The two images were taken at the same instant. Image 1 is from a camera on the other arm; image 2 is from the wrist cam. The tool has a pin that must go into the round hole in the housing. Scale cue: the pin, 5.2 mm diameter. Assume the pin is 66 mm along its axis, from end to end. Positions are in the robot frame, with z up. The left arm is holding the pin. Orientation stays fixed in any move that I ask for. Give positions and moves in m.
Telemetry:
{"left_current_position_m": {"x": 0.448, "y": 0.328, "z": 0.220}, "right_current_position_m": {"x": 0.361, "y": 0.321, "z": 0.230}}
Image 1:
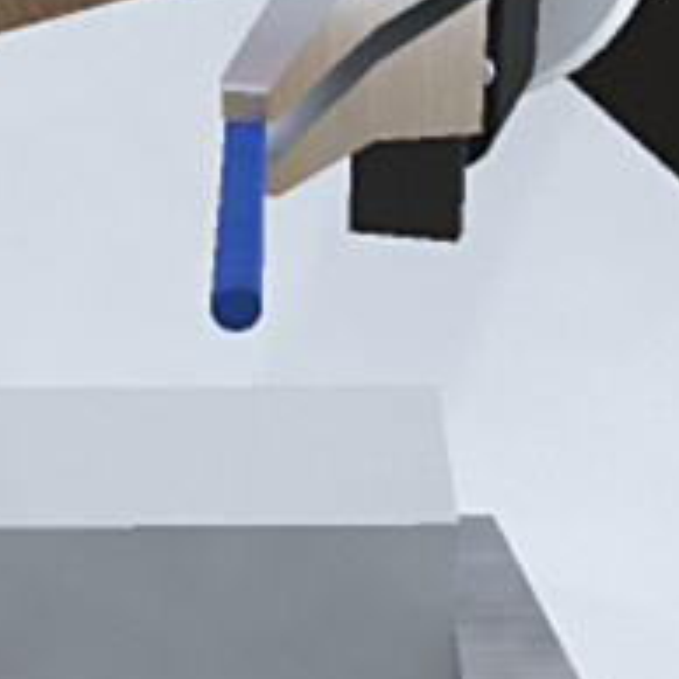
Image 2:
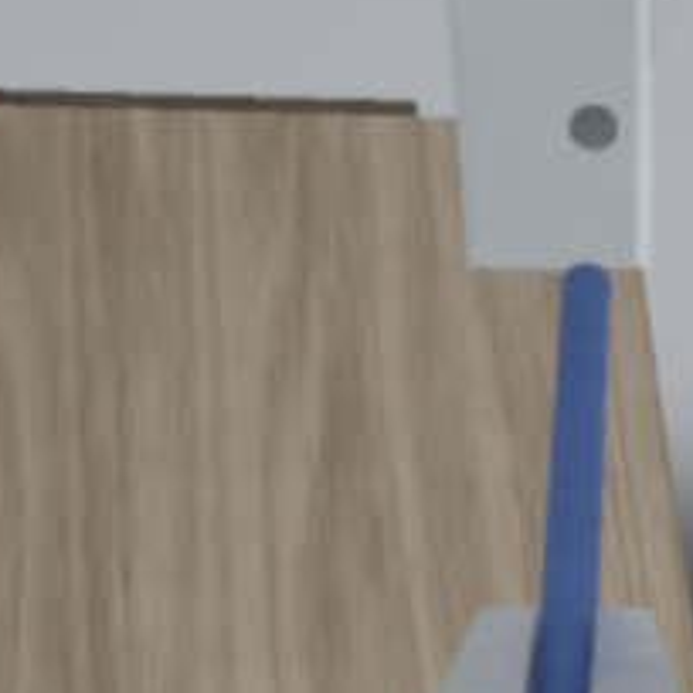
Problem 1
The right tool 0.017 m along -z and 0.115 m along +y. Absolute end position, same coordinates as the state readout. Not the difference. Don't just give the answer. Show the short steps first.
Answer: Now at {"x": 0.361, "y": 0.321, "z": 0.230}
Move by {"x": 0.000, "y": 0.115, "z": -0.017}
x: 0.361 + 0.000 = 0.361
y: 0.321 + 0.115 = 0.436
z: 0.230 - 0.017 = 0.213
So: {"x": 0.361, "y": 0.436, "z": 0.213}
